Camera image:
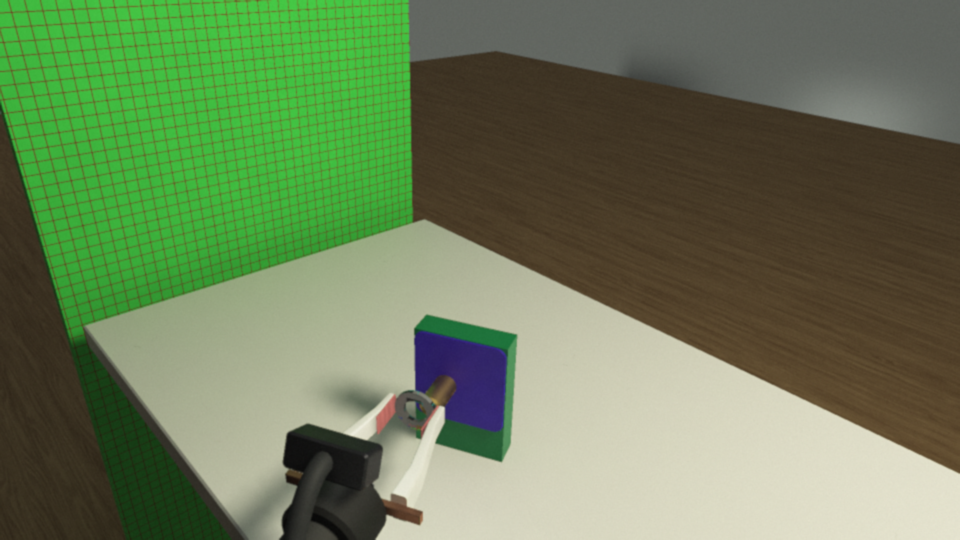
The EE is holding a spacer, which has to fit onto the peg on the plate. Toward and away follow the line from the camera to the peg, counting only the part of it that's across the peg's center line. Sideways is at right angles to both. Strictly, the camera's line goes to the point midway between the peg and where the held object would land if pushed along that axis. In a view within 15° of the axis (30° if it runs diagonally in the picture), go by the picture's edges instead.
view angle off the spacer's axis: 45°
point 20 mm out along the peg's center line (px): (418, 422)
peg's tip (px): (429, 408)
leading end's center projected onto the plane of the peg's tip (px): (419, 405)
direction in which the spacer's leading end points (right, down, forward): [0.35, -0.42, 0.84]
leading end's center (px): (417, 408)
